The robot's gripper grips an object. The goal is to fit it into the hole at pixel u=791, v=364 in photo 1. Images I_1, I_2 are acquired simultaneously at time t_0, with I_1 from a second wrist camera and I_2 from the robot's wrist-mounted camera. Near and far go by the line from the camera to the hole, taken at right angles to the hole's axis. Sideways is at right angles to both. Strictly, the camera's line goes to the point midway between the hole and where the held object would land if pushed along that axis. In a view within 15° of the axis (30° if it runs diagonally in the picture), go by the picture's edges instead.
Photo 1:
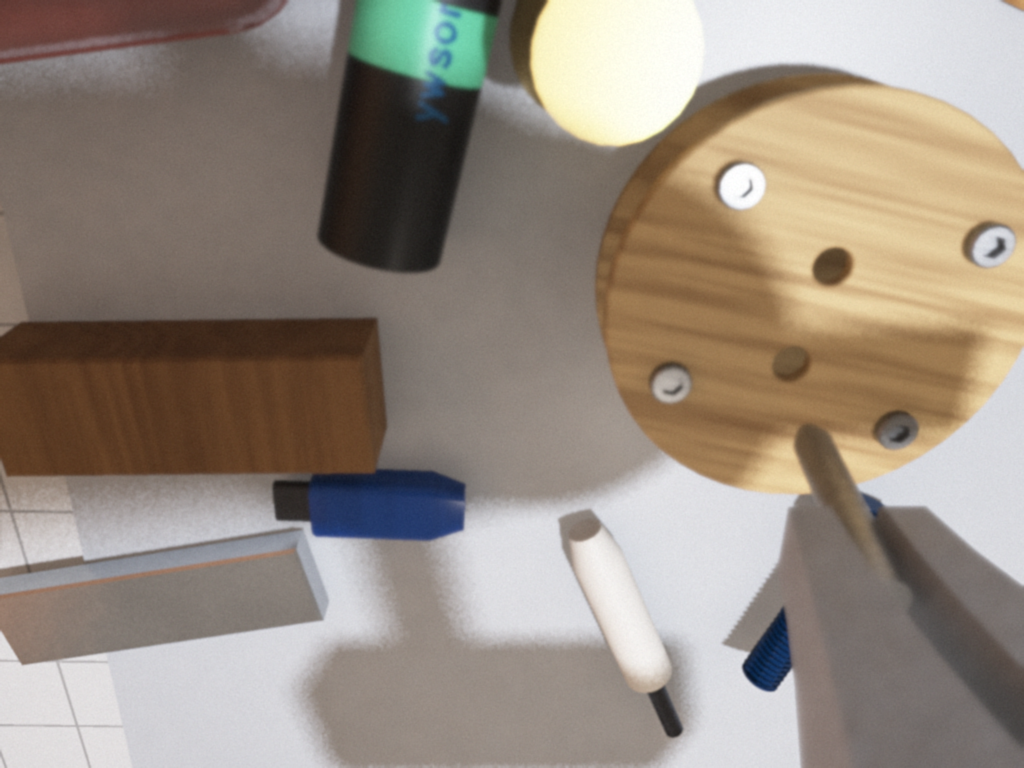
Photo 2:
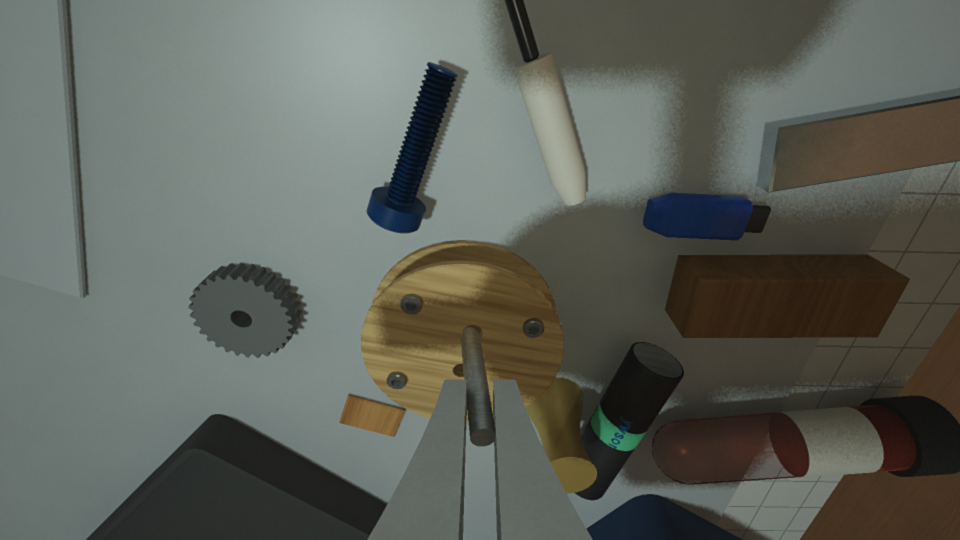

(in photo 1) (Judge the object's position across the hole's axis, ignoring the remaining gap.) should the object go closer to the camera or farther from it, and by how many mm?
closer to the camera, 6.0 mm

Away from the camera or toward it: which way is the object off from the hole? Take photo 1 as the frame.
away

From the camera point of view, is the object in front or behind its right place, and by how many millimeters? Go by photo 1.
Behind, 6.0 mm

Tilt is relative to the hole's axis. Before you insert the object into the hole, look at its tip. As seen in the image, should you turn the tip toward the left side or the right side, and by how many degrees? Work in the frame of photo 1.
The left side, 4.5 degrees

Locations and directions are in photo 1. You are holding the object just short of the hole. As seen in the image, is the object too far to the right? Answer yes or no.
No

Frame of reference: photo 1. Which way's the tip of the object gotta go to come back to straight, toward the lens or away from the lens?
Toward
